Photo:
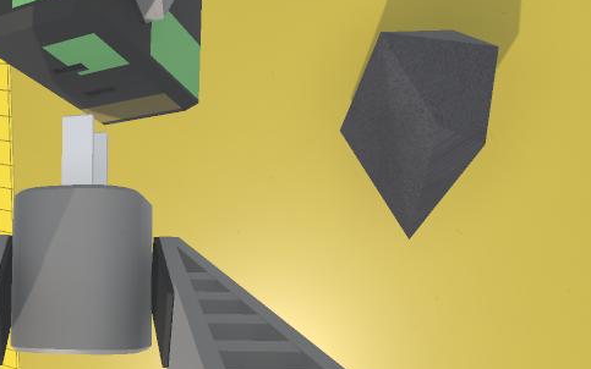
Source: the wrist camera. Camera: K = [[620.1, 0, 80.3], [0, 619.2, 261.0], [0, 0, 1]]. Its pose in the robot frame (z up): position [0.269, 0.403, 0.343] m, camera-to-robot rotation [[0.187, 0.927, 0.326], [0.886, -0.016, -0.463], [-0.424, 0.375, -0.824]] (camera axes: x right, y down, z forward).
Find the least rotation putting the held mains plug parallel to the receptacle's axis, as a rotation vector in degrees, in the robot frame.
[0, -4, -1]

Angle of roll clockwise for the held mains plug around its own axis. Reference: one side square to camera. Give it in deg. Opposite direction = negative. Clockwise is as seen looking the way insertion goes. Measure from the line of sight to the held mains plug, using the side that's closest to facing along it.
-15

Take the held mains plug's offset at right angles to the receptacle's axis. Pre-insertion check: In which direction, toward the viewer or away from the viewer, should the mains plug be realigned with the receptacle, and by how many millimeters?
Away from the viewer, 1.6 mm

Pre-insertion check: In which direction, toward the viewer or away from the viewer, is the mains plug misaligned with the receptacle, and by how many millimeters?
Toward the viewer, 1.6 mm

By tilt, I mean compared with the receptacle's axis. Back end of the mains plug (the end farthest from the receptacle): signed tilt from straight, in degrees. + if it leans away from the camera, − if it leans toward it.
3°

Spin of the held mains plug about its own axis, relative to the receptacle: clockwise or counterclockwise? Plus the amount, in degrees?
clockwise, 18 degrees

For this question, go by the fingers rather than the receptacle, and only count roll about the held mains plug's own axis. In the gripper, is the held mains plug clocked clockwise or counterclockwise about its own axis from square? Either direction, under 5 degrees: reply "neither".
counterclockwise

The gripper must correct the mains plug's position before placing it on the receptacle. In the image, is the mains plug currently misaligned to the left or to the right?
To the right

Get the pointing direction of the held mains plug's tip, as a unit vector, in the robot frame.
[-0.89, -0.01, -0.45]

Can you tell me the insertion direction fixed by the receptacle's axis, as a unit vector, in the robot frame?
[-0.86, 0.00, -0.51]

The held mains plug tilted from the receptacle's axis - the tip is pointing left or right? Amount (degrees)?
left, 2 degrees

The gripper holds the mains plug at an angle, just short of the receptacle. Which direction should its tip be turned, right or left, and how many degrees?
Right, 2 degrees
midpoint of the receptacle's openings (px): [85, 81]
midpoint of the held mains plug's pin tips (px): [86, 124]
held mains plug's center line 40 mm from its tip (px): [84, 311]
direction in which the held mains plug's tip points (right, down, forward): [0.01, -1.00, 0.08]
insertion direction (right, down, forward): [0.06, -0.99, 0.14]

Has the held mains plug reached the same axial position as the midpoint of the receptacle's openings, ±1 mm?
no
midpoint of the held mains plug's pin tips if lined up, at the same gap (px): [82, 126]
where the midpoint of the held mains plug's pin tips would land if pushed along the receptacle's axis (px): [89, 79]
